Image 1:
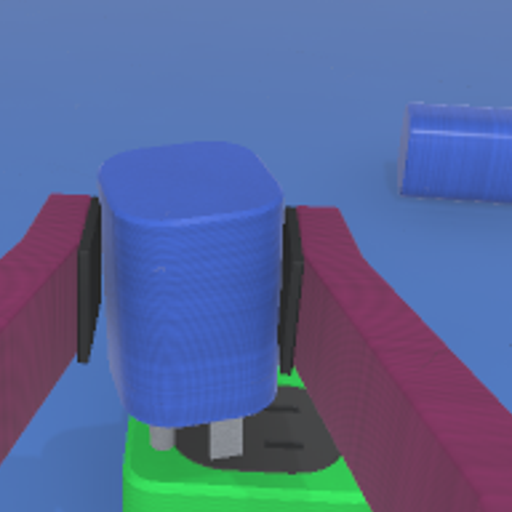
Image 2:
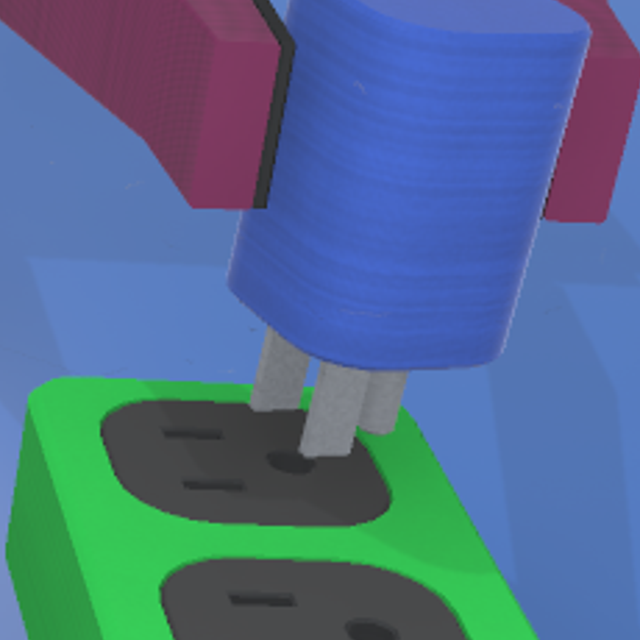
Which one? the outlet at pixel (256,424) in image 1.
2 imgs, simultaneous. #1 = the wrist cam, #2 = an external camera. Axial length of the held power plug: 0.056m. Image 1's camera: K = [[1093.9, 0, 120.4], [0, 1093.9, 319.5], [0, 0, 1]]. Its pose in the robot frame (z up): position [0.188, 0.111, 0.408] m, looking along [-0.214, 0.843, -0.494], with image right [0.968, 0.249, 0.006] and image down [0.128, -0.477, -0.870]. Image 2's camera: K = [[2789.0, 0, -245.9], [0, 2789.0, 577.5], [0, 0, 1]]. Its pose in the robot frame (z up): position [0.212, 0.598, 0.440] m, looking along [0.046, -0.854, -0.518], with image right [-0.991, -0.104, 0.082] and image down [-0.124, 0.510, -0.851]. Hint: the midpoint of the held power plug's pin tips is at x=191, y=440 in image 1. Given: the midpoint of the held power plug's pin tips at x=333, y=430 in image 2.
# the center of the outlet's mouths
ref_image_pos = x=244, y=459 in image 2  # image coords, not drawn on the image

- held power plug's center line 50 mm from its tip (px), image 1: x=188, y=211
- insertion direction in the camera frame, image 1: [-0.01, 0.87, 0.49]
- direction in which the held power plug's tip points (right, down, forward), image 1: [0.05, 0.85, 0.53]
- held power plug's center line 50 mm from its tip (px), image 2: x=430, y=43
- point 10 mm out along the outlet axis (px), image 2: x=258, y=387
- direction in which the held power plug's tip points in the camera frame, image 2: [-0.13, 0.87, 0.47]
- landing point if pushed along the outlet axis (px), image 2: x=332, y=434
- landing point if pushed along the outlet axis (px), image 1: x=191, y=442

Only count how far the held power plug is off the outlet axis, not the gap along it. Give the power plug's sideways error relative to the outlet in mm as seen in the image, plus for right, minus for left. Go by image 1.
-13 mm

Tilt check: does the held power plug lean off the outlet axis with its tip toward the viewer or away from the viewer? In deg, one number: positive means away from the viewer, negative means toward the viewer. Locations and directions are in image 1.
2.8

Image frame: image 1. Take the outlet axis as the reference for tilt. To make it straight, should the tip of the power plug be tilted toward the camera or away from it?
The tip should be tilted 2.8° toward the camera.

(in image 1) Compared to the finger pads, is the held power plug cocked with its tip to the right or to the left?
right

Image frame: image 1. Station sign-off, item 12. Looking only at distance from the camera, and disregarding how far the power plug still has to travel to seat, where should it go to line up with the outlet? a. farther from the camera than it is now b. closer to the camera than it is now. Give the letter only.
a

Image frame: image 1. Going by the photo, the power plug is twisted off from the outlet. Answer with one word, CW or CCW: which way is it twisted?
CCW

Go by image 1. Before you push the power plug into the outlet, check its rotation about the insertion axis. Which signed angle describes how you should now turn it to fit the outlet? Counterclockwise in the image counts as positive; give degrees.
-15.7°

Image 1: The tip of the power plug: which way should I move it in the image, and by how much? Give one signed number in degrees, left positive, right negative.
2.7°
